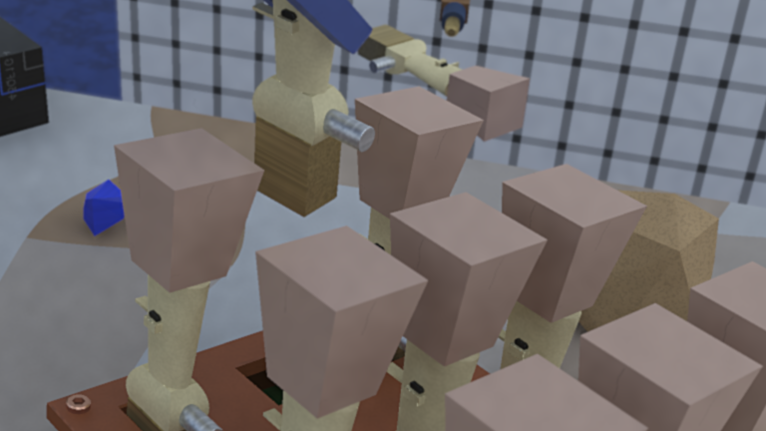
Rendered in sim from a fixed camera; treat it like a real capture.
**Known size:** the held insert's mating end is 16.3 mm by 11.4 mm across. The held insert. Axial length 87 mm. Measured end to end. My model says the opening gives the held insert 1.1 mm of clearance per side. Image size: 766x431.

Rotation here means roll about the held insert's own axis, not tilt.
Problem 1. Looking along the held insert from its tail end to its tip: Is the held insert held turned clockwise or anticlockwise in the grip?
anticlockwise
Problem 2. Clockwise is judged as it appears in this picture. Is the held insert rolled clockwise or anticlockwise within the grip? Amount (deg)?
anticlockwise, 16°
